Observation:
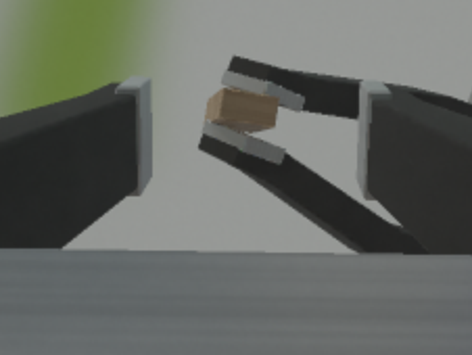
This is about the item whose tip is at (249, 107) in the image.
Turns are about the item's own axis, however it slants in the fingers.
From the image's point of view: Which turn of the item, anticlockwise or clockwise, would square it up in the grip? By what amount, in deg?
Clockwise, 11.2 deg

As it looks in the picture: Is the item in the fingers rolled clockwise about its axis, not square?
No
